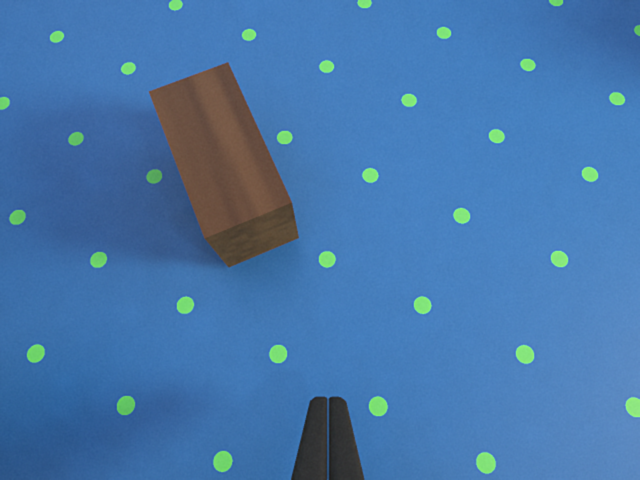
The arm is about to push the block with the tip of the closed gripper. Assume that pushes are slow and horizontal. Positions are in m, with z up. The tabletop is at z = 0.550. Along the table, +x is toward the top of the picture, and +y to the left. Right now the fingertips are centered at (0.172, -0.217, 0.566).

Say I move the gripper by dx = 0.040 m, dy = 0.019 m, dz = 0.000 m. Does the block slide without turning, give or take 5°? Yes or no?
Yes

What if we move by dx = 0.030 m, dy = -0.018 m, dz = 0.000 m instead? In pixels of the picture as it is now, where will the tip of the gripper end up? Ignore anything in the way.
(408, 264)
